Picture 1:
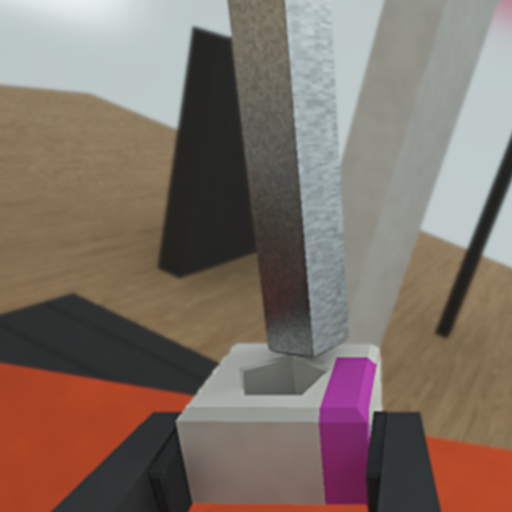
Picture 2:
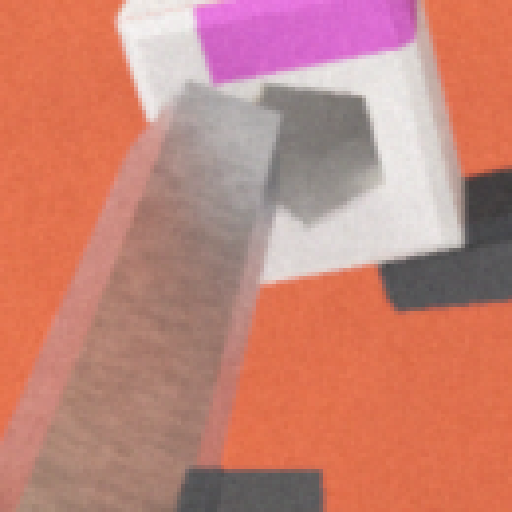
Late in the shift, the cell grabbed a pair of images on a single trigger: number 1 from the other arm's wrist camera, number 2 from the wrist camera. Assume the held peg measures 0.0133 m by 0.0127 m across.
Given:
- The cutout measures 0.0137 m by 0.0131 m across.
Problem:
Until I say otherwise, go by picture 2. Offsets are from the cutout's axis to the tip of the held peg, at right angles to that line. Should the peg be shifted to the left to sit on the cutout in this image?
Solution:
No
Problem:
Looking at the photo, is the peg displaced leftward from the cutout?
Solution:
Yes
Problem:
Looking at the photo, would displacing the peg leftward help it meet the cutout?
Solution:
No
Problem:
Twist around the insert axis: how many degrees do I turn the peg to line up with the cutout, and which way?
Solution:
16°, counterclockwise
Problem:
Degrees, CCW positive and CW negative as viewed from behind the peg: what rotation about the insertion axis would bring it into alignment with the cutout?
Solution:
16°
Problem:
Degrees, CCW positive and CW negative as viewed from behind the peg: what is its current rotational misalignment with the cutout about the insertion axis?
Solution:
-16°
